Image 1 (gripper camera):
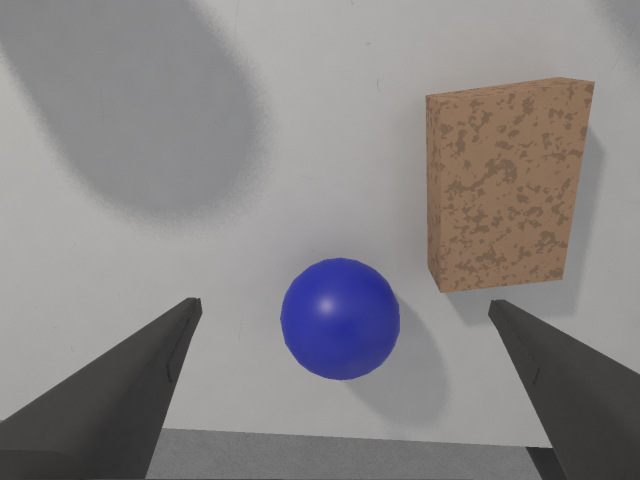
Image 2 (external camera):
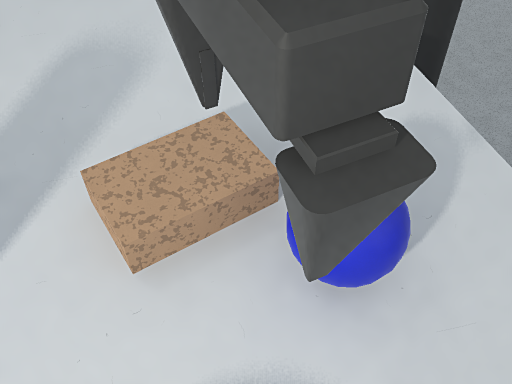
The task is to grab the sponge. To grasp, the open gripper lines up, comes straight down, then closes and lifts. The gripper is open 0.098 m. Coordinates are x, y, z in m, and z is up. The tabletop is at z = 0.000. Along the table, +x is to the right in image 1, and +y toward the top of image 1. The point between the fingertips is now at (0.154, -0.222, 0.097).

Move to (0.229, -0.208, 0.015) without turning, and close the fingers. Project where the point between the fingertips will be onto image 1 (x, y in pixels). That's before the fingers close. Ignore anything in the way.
(482, 189)

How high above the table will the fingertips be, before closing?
0.015 m

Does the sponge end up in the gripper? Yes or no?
Yes

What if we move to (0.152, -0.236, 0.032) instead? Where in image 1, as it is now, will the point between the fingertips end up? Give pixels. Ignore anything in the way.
(333, 252)

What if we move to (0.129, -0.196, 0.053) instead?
(278, 190)

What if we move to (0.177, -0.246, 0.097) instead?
(404, 360)

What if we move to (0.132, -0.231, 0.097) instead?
(282, 328)
